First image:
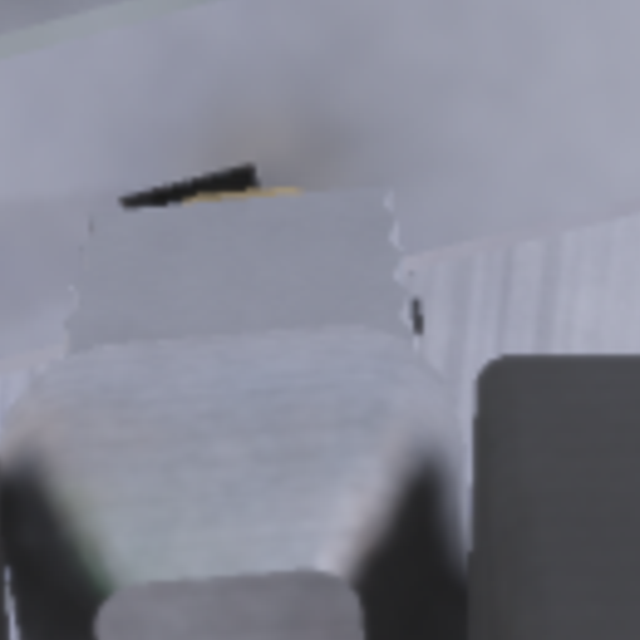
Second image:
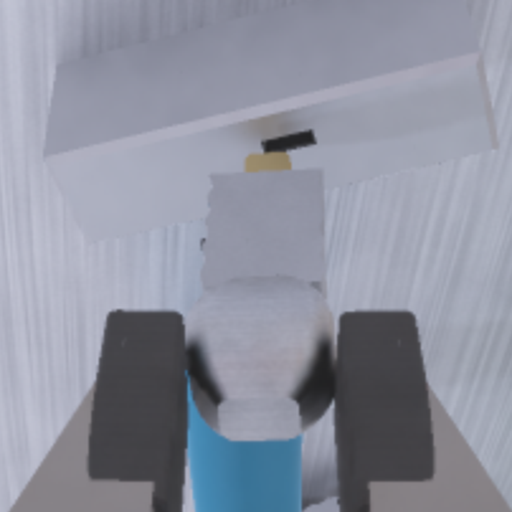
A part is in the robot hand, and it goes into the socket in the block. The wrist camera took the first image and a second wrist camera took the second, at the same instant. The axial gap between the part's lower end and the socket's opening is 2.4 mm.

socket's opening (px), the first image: (193, 205)
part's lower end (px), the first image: (245, 202)
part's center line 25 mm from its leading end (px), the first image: (241, 353)
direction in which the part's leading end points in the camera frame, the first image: [-0.02, -0.32, 0.95]
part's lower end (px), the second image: (268, 156)
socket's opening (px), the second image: (288, 142)
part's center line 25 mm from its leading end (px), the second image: (264, 254)
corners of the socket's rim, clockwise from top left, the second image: (263, 142), (310, 131), (314, 142), (267, 154)
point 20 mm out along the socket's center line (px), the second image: (297, 226)
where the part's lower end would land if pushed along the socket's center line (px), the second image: (267, 147)
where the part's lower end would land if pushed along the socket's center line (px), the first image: (248, 193)

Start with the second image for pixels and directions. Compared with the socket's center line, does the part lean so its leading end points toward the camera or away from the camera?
away

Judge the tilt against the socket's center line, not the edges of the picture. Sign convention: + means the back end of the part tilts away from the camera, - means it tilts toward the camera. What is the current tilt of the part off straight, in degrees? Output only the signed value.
-5

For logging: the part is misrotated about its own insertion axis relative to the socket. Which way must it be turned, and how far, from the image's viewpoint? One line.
counterclockwise 10 degrees

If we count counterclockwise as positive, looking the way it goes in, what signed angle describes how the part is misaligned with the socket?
-10°

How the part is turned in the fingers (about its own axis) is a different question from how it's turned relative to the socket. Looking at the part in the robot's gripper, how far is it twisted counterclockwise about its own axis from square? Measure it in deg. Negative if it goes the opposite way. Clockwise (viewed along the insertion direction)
5

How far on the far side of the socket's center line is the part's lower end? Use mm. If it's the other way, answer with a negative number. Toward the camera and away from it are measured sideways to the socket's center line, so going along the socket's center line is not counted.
0.5

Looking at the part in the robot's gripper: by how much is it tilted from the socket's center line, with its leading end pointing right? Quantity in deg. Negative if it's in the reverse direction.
4

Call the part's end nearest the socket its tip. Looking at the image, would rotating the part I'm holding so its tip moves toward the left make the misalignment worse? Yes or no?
No

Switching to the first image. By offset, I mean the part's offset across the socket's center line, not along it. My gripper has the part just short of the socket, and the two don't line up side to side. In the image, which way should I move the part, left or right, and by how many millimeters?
Left, 3.6 mm

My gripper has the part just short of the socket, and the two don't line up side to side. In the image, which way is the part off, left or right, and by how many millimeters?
Right, 3.6 mm
